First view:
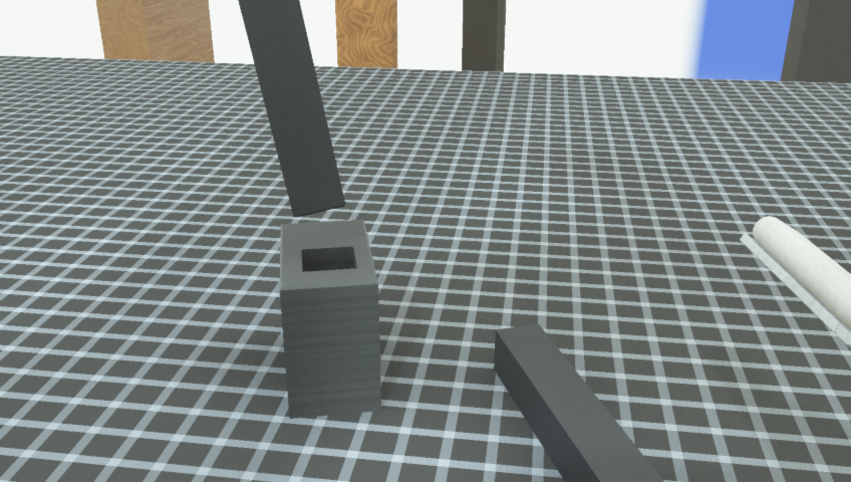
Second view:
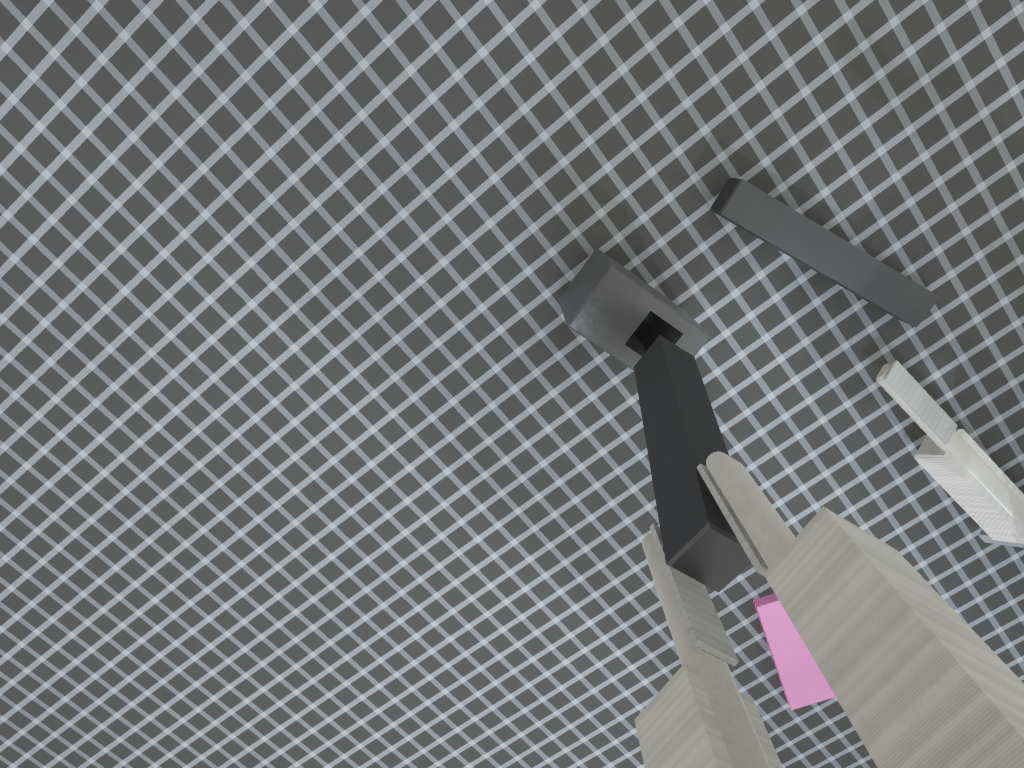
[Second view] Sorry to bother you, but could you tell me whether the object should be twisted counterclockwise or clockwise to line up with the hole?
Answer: Clockwise
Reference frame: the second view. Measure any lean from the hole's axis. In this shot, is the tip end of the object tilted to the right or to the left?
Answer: It's tilted to the right.
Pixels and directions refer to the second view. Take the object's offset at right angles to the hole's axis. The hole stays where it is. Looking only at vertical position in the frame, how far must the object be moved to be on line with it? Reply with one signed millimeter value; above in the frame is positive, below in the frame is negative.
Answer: +3 mm
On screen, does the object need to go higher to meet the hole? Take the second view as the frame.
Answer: Yes
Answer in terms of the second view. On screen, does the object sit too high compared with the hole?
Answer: No
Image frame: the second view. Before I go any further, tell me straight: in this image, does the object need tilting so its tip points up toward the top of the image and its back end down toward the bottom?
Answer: No
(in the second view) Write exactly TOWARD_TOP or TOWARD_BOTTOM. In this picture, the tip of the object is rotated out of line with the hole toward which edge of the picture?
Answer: TOWARD_TOP
